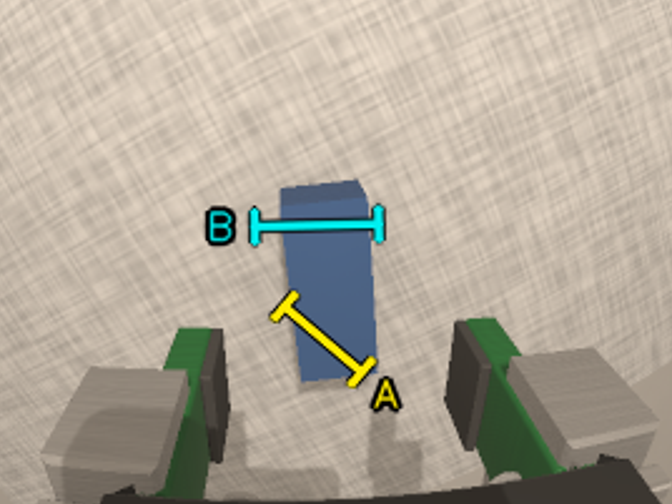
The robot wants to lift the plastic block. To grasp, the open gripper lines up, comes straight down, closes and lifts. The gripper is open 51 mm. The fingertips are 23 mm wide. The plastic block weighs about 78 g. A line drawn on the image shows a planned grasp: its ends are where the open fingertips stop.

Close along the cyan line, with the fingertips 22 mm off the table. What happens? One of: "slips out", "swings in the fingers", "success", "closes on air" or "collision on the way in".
success
